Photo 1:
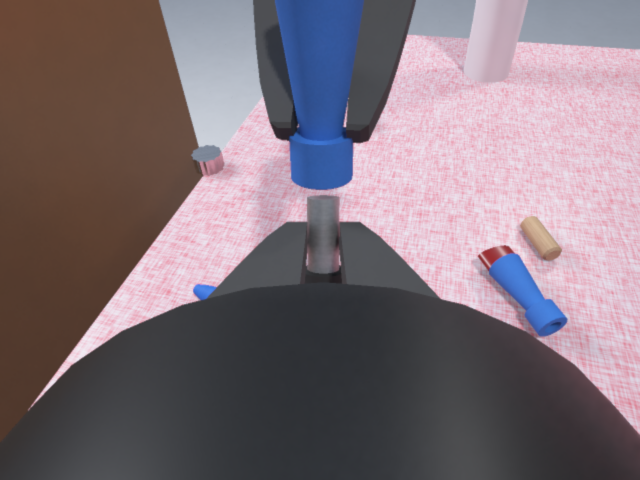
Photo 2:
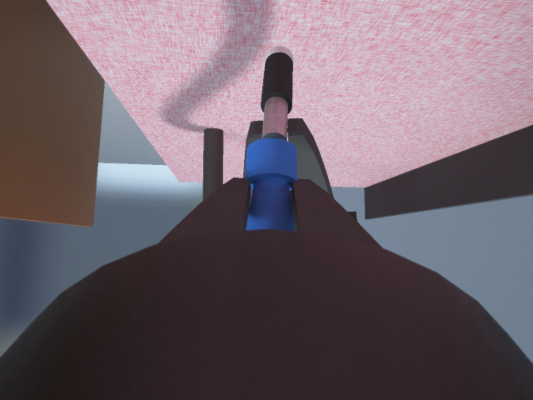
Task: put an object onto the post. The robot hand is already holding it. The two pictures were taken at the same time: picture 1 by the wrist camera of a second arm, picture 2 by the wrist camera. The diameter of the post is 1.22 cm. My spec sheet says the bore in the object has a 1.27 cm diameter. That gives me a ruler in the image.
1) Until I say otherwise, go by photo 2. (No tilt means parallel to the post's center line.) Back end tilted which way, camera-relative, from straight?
Away from the camera.
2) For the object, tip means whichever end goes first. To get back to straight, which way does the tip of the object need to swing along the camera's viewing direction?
Away from the camera
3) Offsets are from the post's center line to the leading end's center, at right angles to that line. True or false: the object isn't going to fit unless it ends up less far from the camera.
False
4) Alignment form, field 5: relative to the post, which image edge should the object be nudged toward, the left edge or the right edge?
Right edge
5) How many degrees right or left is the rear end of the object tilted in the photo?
2° right.
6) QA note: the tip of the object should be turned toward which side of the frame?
Right
